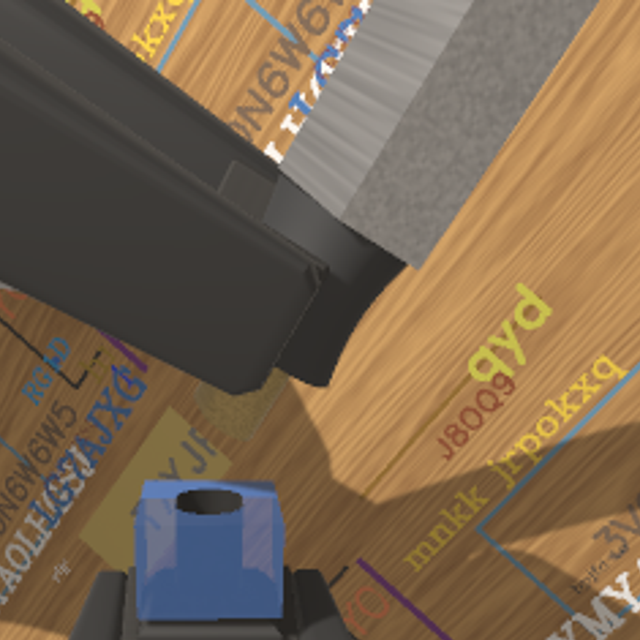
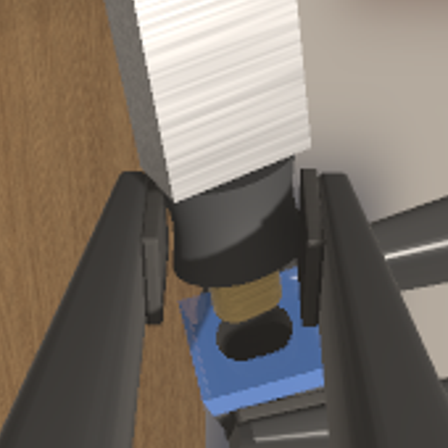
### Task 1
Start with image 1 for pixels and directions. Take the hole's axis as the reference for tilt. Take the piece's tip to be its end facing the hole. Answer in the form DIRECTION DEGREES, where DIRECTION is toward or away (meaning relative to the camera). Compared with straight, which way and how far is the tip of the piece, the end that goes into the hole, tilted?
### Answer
away 7
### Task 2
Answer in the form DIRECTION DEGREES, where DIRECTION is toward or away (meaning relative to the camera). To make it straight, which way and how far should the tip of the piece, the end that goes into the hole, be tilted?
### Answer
toward 7
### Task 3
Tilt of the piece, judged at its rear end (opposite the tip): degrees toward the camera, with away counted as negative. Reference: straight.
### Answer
7°
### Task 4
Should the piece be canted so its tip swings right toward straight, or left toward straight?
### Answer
Right
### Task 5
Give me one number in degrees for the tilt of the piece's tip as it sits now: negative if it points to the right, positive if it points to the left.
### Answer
+31°
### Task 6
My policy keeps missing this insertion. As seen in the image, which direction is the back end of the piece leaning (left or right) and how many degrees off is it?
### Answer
Right, 31 degrees
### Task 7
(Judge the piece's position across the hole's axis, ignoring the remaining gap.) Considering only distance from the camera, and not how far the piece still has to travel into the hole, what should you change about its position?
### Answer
Move it farther from the camera
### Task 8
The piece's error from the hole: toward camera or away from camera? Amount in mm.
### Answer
Toward camera, 0.6 mm.
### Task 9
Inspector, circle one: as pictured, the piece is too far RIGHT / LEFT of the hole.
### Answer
Right
